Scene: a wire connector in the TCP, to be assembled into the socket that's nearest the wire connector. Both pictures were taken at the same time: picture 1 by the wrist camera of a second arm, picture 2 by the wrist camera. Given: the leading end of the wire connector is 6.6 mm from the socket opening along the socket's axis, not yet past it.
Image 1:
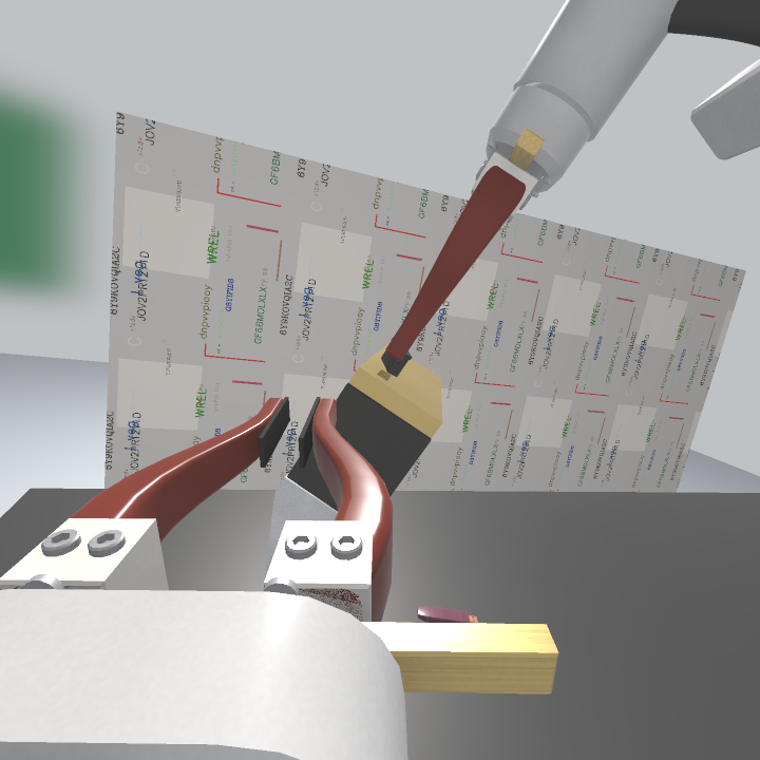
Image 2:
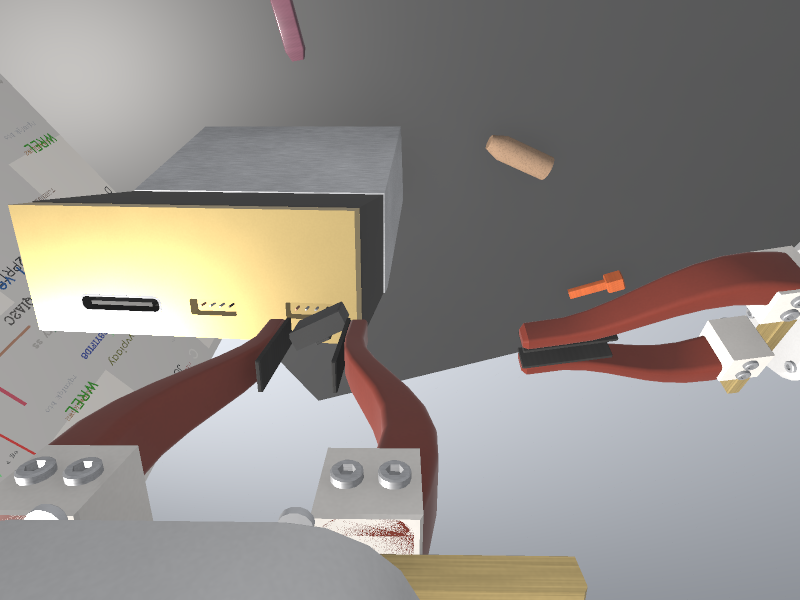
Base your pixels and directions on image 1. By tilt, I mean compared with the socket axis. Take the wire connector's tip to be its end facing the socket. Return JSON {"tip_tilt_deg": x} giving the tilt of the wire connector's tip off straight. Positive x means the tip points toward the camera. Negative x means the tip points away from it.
{"tip_tilt_deg": -5}

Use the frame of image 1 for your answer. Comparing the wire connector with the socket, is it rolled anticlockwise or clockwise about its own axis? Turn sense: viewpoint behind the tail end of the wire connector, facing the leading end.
anticlockwise

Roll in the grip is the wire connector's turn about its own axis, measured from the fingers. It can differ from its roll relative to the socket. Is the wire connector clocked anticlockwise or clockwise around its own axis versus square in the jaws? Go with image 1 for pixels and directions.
anticlockwise

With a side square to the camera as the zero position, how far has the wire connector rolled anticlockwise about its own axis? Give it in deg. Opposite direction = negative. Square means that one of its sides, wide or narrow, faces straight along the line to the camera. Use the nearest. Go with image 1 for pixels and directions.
25

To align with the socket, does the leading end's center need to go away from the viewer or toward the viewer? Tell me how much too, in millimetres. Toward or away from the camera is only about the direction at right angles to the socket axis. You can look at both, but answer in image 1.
away, 7.9 mm

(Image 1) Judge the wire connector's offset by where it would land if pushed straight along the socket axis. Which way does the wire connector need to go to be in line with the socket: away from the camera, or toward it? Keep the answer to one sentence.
It needs to go away from the camera.

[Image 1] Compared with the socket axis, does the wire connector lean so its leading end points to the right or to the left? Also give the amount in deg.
0°

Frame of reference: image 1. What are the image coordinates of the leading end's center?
(388, 367)

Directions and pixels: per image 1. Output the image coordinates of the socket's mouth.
(384, 375)

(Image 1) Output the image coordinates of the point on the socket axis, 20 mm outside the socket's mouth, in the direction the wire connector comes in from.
(403, 347)

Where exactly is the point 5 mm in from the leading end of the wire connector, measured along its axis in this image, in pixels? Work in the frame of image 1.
(393, 360)

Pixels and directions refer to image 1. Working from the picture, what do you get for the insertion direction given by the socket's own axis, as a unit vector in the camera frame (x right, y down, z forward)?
[-0.54, 0.81, 0.22]

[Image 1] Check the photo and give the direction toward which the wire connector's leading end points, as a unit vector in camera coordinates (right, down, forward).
[-0.52, 0.80, 0.30]

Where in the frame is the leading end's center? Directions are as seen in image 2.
(324, 318)

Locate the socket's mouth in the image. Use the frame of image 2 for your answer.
(309, 311)

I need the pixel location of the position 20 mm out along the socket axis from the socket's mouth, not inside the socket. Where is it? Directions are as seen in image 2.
(293, 328)

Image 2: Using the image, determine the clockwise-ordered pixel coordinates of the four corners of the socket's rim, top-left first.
(285, 302), (333, 303), (333, 320), (286, 318)

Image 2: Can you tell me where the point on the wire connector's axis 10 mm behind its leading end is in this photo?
(319, 327)

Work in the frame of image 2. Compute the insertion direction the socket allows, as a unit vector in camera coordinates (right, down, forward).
[0.10, -0.30, 0.95]

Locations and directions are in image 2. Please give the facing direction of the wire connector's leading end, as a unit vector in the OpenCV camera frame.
[0.01, -0.30, 0.95]

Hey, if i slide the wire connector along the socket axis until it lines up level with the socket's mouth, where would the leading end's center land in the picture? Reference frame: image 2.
(328, 312)

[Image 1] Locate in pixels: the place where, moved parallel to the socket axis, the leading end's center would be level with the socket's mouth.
(382, 376)
